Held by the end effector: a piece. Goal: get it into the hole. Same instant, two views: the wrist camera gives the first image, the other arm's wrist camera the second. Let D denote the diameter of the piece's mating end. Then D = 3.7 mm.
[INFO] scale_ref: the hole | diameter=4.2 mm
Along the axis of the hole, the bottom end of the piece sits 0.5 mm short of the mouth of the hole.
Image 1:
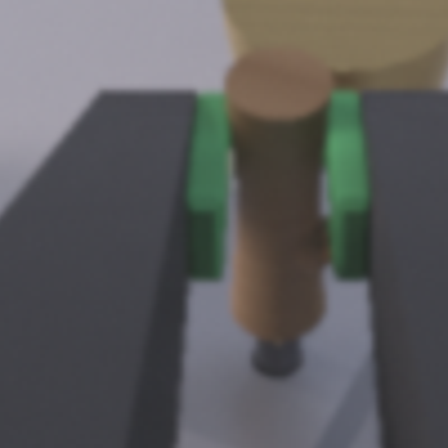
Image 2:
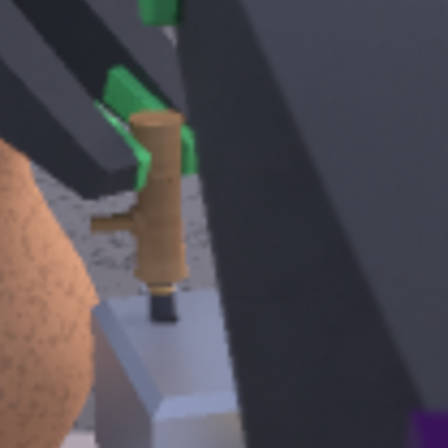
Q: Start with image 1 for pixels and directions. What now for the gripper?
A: It's lined up and straight, so push it straight in.
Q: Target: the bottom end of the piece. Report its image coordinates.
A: (278, 354)
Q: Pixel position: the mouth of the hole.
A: (277, 356)
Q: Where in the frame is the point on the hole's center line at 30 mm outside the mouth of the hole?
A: (276, 54)
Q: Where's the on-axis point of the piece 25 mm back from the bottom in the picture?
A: (278, 108)
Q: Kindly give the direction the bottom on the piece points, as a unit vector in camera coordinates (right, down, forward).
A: [0.00, 0.71, 0.70]
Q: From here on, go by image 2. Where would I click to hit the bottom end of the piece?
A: (162, 315)
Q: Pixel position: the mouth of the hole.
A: (163, 319)
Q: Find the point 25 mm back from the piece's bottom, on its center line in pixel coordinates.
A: (156, 134)
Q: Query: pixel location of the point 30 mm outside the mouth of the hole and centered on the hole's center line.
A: (156, 101)
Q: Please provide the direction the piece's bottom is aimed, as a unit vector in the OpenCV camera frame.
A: [0.05, 0.98, 0.18]
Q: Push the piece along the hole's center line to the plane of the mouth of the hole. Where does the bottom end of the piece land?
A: (162, 318)
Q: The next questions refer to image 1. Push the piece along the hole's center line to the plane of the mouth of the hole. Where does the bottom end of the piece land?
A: (278, 358)
